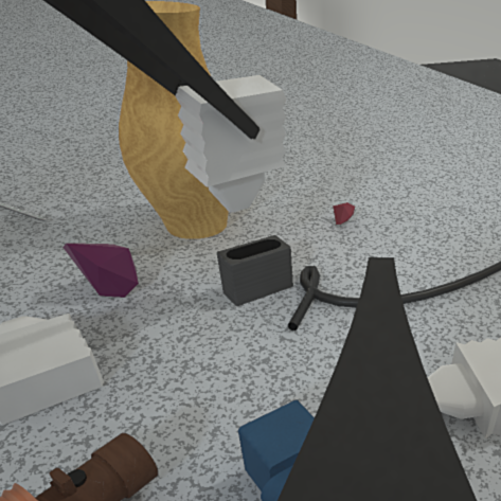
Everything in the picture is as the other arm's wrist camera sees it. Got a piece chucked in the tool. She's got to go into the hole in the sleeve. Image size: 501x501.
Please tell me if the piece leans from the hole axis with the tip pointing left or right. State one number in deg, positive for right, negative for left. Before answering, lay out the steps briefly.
Tip at (239, 208)
50 mm back along its center line: (233, 106)
If it were straight, that would be at (225, 101)
The difference has a component of 7.1 px right
At about 2.33 px/mm, that's 7.1 / 2.33 = 3.0 mm
Its top leans asin(3.0 / 50) = 3° that way, so its tip points left
Answer: -3
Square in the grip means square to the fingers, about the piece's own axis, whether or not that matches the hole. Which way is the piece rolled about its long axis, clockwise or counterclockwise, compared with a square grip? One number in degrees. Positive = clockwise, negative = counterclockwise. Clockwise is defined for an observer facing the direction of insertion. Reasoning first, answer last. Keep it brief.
Across its tip, its midline runs from (228, 211) to (249, 205)
Square in the fingers, that would run from (230, 212) to (247, 204)
So it's rolled about 11° clockwise
Answer: 11
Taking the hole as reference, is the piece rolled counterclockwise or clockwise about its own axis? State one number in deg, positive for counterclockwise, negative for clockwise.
4
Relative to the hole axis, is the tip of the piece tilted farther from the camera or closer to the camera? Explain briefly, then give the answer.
If it were straight, the piece would be seen about 66° from end-on
It's seen about 58° from end-on
Its top leans 66 - 58 = 8° closer to the camera, so its tip points farther from the camera
Answer: Farther
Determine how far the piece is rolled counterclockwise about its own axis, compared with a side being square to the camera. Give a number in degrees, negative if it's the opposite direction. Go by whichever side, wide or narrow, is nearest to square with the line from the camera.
30
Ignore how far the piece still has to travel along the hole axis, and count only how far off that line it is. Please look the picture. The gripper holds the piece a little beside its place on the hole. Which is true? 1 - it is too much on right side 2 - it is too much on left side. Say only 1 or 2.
2
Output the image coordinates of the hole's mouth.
(254, 249)
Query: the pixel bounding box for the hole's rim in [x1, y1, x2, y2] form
[226, 239, 280, 259]
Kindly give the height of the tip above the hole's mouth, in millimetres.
24.7 mm
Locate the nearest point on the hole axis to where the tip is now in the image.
(249, 205)
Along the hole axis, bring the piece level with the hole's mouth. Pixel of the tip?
(244, 251)
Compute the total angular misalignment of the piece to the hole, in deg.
8°
